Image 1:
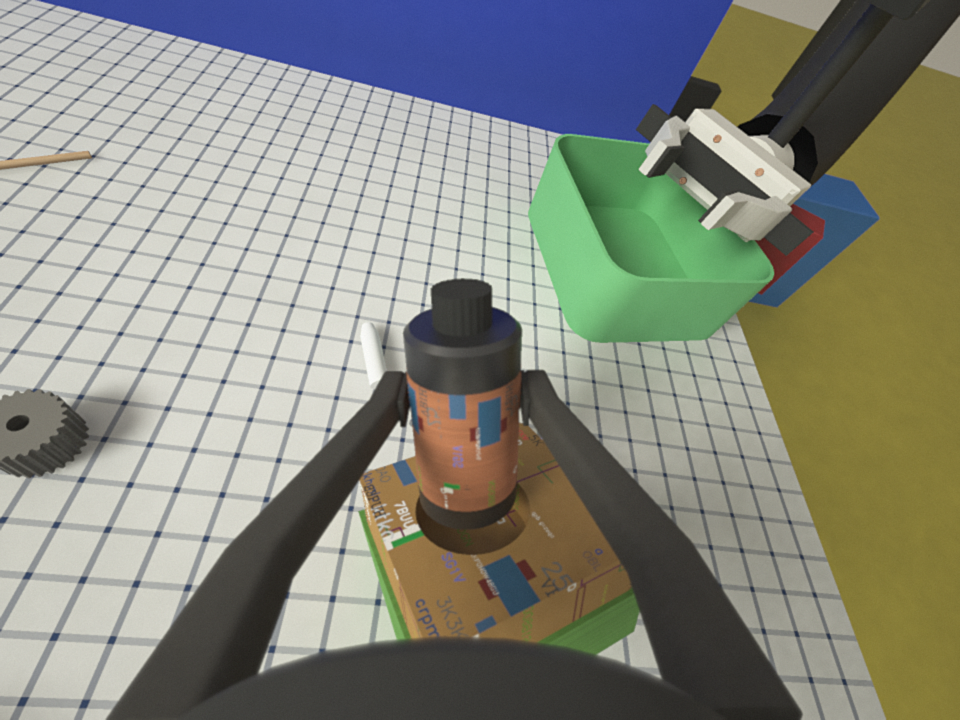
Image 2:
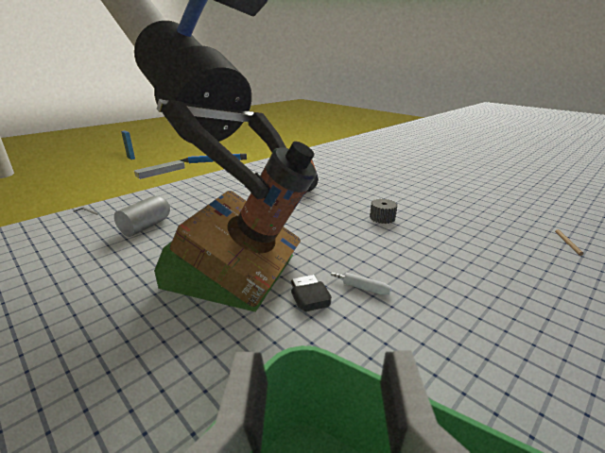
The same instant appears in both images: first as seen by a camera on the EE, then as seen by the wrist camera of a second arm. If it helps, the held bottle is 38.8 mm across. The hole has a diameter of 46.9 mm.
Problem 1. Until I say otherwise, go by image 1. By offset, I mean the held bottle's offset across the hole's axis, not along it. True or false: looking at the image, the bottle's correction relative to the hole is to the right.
True
